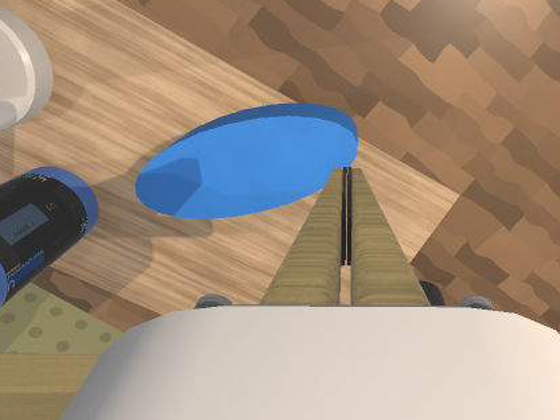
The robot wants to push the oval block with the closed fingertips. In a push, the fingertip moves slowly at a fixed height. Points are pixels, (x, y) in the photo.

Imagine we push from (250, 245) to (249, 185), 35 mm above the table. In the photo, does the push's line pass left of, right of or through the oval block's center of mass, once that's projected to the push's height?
Through it

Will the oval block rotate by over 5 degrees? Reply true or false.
false
